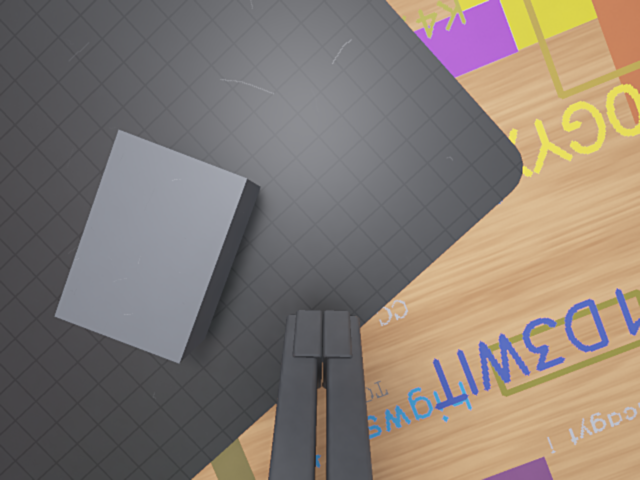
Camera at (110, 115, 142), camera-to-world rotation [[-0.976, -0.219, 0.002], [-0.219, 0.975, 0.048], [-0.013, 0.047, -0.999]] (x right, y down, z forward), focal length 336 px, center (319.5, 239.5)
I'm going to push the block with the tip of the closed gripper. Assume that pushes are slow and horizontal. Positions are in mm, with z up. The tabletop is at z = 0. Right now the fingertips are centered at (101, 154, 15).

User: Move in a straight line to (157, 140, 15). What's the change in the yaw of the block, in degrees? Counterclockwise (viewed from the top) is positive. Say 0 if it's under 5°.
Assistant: 0
